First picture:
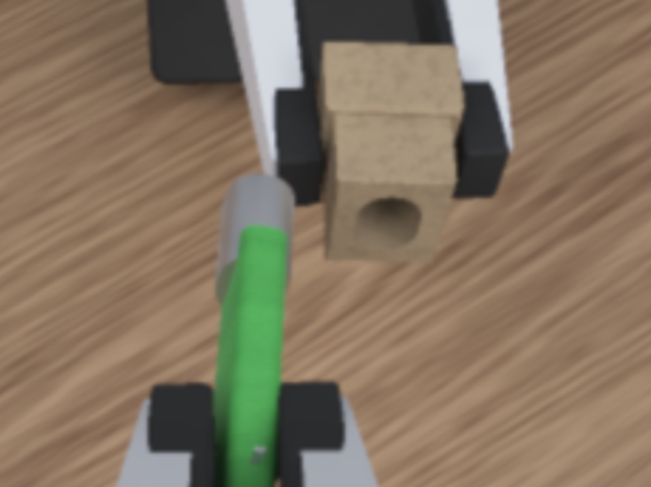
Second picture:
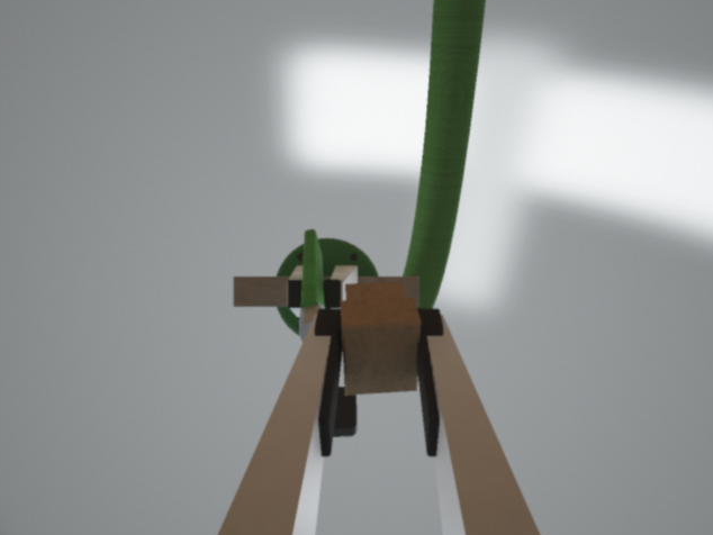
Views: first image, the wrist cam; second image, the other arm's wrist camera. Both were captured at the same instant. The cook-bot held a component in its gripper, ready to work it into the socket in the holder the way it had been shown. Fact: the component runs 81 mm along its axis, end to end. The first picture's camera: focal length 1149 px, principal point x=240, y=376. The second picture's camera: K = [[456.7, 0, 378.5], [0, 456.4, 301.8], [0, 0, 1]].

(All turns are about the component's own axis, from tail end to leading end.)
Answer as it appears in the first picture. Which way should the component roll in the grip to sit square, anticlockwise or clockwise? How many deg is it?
12.0° anticlockwise
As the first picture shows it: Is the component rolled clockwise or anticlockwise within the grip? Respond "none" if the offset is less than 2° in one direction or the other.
Clockwise
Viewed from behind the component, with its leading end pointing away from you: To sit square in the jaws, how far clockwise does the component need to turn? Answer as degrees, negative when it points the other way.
-12.0
